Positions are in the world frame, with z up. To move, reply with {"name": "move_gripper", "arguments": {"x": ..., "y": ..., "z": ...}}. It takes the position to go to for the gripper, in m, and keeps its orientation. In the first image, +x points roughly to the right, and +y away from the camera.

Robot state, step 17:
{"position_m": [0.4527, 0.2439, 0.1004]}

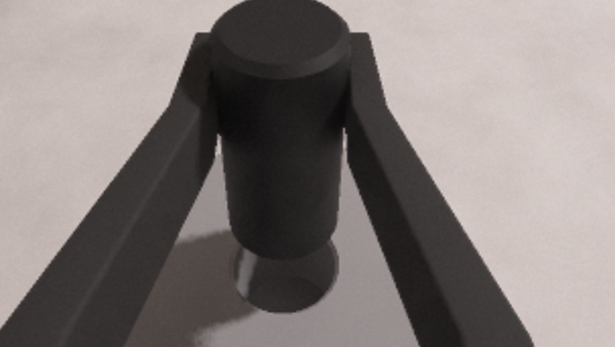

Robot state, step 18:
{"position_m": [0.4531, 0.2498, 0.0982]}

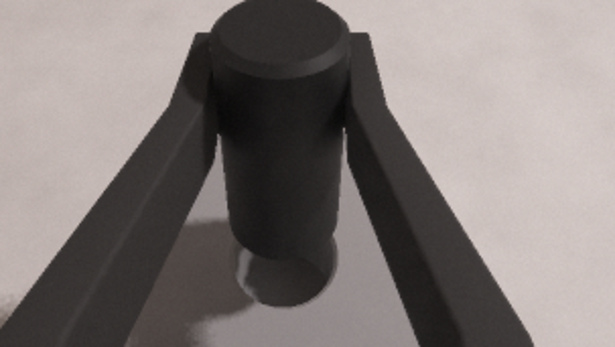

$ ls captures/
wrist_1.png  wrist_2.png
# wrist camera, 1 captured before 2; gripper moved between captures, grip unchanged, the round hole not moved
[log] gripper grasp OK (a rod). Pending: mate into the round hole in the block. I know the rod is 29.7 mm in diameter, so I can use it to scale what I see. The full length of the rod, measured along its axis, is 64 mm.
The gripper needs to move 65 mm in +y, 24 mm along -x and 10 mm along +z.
{"name": "move_gripper", "arguments": {"x": 0.4291, "y": 0.3148, "z": 0.1082}}

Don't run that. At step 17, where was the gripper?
[0.4527, 0.2439, 0.1004]
